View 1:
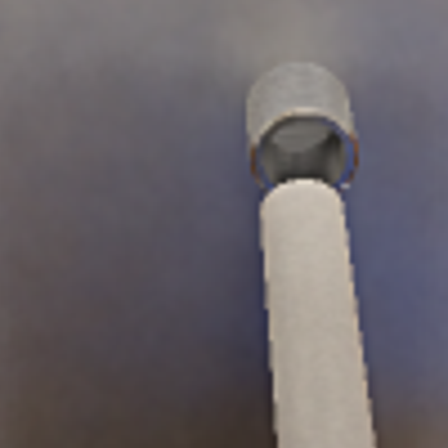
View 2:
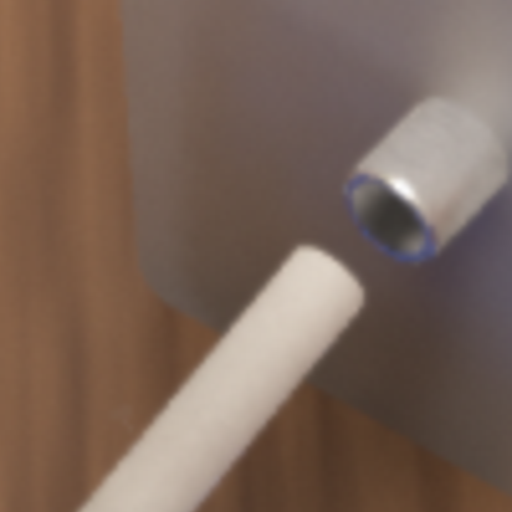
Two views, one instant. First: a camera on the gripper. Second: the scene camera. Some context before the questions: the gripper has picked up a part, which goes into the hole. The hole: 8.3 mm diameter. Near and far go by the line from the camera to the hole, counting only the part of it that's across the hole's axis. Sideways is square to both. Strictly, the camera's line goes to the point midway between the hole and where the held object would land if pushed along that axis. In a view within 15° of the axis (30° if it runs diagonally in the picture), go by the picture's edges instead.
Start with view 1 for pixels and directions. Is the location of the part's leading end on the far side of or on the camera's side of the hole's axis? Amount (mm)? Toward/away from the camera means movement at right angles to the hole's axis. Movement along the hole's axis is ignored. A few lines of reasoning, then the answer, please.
View 1: tip at [301, 211], hole at [304, 159]
View 2: tip at [330, 276], hole at [387, 218]
Let g be the gap along the axis, d the offset away from view 1's camera, and s the offset to the right in view 1
s ≈ -1.0 mm
In view 1 it looks 4.9 mm out along the axis: 0.46 g + 0.89 d + 0.01 s = 4.9
In view 2 it looks 7.5 mm out along the axis: 0.84 g + 0.45 d - 0.3 s = 7.5
Solving: g = 7.8 mm, d = 1.5 mm
Answer: 1.5 mm to the far side

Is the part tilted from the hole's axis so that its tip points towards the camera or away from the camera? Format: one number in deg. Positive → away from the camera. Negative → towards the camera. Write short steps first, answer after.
Tip at [301, 211]
20 mm back along its center line: [317, 361]
If it were straight, that would be at [317, 325]
The difference has a component of 38.1 px away from the camera
At about 9.9 px/mm, that's 38.1 / 9.9 = 3.8 mm
Its tail end leans asin(3.8 / 20) = 11° that way, so its tip points towards the camera
Answer: -11
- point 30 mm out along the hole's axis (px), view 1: [328, 323]
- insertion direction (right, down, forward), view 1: [-0.03, -0.49, 0.87]
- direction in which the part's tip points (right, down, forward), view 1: [-0.04, -0.65, 0.76]
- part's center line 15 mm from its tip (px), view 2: [231, 396]
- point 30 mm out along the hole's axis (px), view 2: [186, 419]
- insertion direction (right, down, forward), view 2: [0.61, -0.59, 0.52]
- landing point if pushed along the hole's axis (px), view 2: [380, 226]
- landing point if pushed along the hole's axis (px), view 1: [296, 174]

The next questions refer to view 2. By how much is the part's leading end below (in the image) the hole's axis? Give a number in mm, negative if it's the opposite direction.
0.0

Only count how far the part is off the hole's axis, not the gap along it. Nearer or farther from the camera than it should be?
farther
